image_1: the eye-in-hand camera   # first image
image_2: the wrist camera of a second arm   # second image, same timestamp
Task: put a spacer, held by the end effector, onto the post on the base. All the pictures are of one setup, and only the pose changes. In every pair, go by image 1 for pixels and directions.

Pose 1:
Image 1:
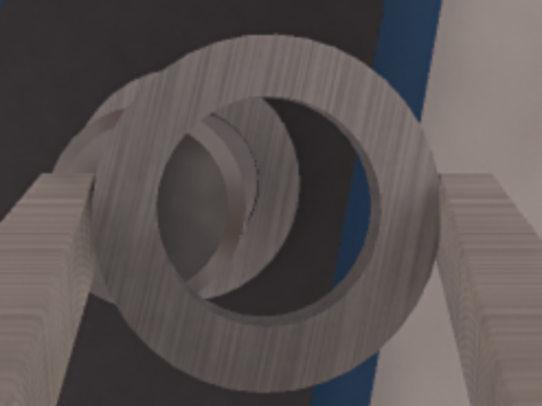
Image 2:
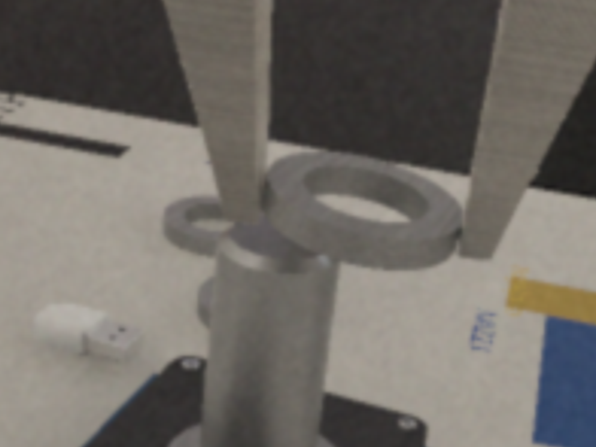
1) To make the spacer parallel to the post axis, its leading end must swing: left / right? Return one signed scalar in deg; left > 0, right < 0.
-6
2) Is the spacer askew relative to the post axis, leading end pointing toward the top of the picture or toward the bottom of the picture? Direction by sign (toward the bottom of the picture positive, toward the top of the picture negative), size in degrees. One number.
0
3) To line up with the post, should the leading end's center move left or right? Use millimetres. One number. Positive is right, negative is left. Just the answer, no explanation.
-14.8
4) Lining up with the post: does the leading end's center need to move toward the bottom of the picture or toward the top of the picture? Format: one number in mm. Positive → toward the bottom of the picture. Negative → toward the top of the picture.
0.5
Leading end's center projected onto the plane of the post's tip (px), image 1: [265, 202]

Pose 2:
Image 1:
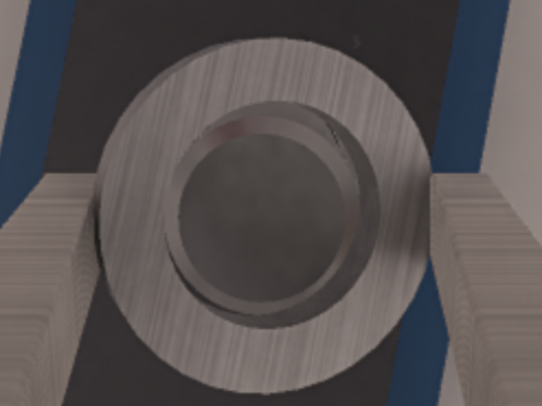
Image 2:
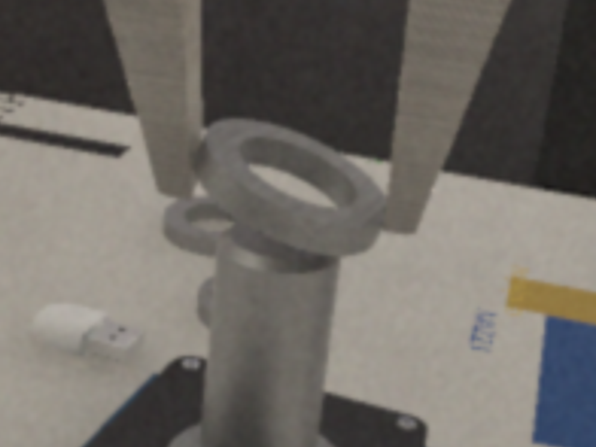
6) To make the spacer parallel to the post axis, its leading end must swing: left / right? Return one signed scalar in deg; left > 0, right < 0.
-18
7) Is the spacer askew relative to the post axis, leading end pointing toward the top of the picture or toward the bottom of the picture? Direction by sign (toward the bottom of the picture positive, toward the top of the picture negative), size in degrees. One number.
0
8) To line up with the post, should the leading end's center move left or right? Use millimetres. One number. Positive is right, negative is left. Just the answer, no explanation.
0.1
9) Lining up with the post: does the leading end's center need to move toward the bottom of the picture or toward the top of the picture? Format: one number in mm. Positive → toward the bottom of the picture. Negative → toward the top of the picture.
2.5
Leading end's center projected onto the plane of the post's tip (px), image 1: [260, 197]

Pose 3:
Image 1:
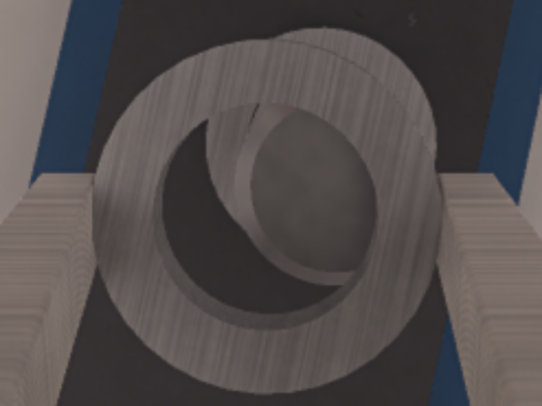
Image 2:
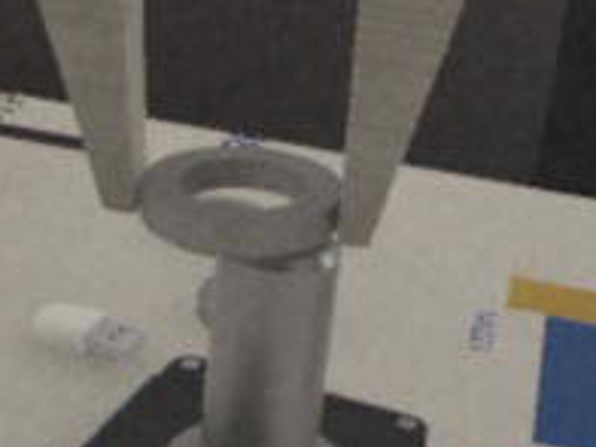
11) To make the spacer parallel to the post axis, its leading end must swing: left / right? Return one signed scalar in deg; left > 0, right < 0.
3
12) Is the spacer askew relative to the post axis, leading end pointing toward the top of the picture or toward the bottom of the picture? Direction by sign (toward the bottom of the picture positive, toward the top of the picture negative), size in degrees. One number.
-1
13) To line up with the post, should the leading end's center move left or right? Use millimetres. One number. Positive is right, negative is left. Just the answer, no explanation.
8.0
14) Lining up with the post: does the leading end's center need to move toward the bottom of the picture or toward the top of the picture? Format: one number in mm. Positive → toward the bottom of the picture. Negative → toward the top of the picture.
-1.7
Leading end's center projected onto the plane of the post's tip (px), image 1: [269, 200]
